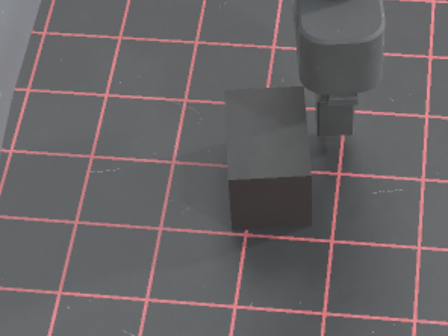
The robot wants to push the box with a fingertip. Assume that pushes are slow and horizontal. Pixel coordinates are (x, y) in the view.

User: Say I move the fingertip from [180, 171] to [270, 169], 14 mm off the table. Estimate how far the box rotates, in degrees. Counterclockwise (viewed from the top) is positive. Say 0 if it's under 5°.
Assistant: 0
